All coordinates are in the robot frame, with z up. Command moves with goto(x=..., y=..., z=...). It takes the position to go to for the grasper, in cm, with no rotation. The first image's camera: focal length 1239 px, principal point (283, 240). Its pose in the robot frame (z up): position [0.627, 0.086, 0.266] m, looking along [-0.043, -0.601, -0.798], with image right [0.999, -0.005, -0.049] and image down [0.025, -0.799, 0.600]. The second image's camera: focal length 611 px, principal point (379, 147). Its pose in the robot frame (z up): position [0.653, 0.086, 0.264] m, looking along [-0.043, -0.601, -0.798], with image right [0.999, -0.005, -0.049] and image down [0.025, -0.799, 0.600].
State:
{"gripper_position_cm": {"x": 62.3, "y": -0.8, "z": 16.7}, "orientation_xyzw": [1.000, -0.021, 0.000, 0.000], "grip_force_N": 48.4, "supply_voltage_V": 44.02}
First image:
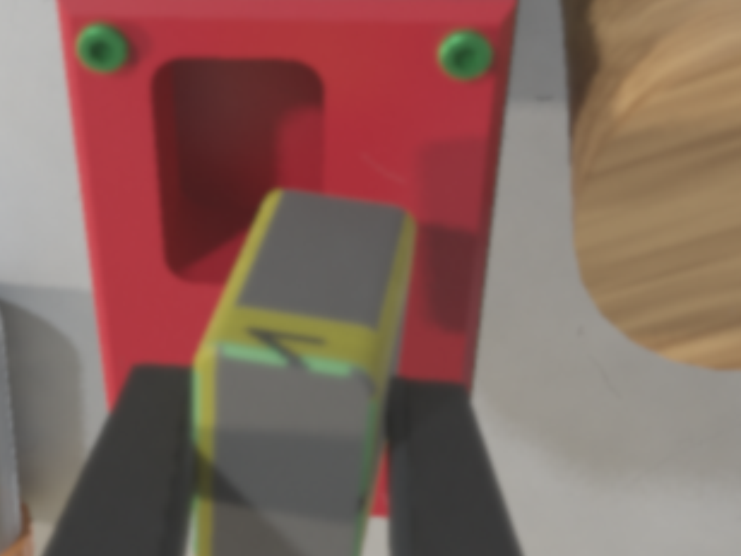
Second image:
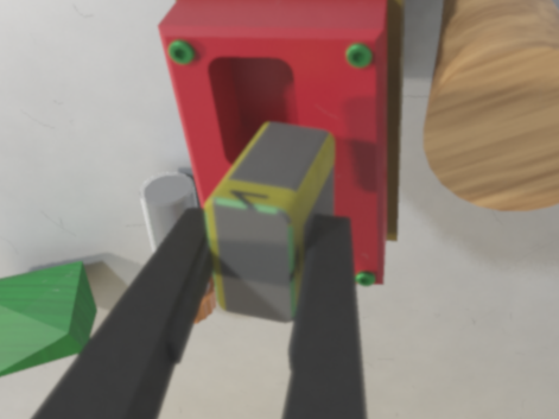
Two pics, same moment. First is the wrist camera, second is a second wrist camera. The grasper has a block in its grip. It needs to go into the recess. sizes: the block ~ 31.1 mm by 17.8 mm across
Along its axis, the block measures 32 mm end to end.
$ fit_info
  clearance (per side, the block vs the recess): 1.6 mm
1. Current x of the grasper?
62.3 cm
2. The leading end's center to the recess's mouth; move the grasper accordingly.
goto(x=61.1, y=0.2, z=15.5)
